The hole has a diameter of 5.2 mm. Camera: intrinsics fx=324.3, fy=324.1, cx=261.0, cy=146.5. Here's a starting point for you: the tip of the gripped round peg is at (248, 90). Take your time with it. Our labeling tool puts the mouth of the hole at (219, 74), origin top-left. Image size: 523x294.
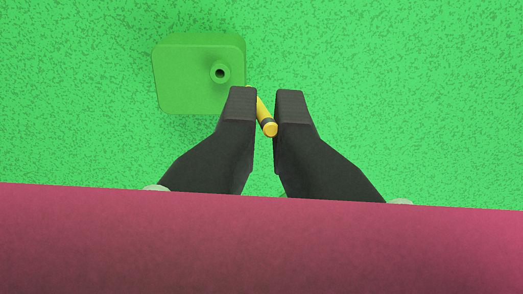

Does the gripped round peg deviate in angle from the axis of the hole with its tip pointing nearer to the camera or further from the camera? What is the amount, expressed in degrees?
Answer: Further, 13°
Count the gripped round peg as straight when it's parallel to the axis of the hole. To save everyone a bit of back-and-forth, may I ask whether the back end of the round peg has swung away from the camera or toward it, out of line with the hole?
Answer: Toward
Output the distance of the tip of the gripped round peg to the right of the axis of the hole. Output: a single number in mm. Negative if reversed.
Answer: 15.9
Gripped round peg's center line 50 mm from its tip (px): (262, 115)
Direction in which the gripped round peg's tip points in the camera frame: [-0.14, -0.34, 0.93]
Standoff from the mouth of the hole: 23.2 mm
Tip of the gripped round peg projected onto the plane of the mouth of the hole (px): (249, 74)
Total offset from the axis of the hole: 16.3 mm
